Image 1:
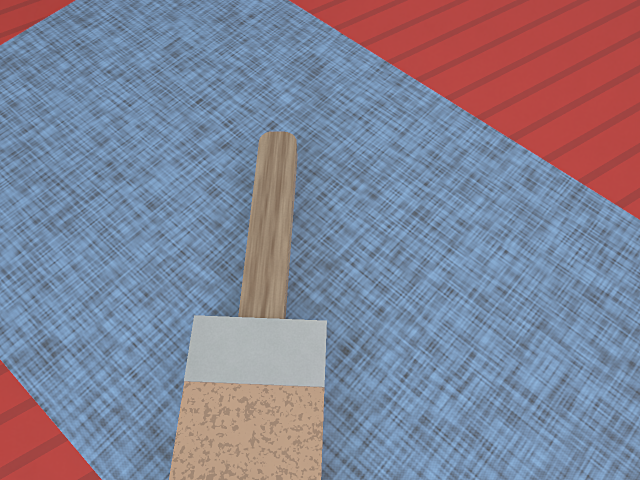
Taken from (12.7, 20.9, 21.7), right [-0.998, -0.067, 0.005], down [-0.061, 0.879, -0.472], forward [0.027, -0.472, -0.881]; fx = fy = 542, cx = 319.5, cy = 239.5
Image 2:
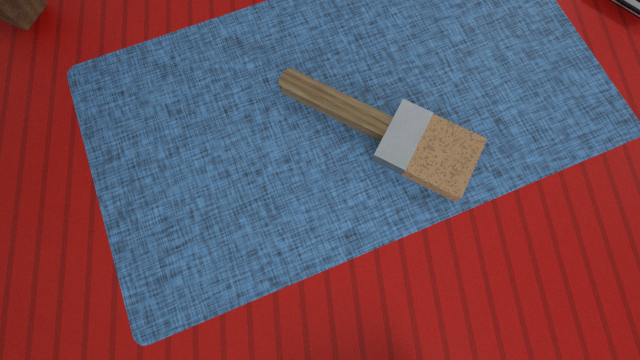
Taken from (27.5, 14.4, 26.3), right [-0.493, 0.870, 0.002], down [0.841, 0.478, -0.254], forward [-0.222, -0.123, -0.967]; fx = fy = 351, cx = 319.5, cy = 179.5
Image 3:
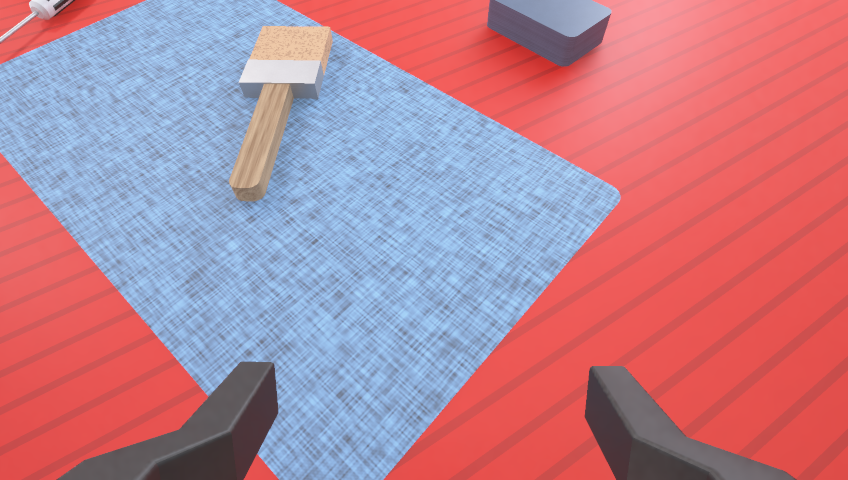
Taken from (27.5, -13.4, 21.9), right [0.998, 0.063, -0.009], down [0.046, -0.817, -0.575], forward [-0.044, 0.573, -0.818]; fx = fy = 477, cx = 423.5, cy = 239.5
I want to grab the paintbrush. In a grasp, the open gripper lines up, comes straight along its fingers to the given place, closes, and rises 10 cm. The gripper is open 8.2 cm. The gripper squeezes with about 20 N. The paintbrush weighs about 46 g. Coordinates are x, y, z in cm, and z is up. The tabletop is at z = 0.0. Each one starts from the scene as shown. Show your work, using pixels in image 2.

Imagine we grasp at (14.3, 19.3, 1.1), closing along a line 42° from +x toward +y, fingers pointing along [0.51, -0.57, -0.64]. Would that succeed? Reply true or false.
Open fingertips: (445, 101) and (479, 201)
Their height above the table: 1.1 cm
Way in: clear.
The fingers overlap it by 1.0 cm from their tips.
They meet a corner or a slope.
That's too steep for friction to hold.
Answer: false

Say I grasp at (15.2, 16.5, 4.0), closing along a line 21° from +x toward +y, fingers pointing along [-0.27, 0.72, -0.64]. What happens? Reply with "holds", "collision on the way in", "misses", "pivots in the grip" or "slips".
Open fingertips: (431, 183) and (440, 73)
Their height above the table: 4.0 cm
Way in: clear.
Between the pads: nothing. They close 2.7 cm to the side of it.
Answer: misses
